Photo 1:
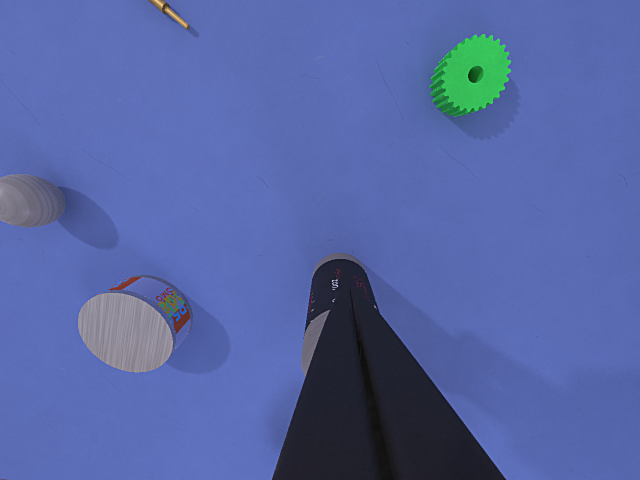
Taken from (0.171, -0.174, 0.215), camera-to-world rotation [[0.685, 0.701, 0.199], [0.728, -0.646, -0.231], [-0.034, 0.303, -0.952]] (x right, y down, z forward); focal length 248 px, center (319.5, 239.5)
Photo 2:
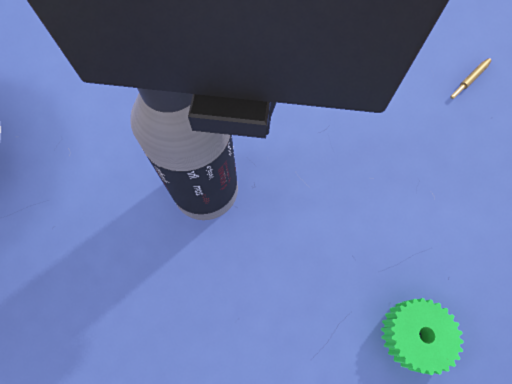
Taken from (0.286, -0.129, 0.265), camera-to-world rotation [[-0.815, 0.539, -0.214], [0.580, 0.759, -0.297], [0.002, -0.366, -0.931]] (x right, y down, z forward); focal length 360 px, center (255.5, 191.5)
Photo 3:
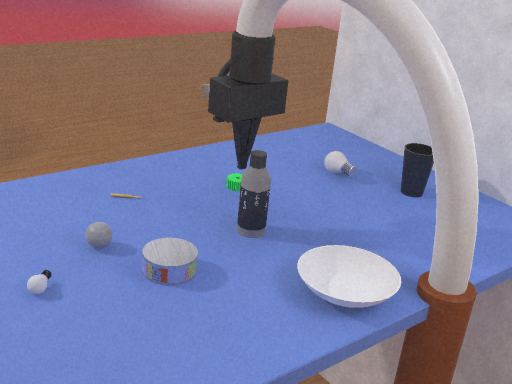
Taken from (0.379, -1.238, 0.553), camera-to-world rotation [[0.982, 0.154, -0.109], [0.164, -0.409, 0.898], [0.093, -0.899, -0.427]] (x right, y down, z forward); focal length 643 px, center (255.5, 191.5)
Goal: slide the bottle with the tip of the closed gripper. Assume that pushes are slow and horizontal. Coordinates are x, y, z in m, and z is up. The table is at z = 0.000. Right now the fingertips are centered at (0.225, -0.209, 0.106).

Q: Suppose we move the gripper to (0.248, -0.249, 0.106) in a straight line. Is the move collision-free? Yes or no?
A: No
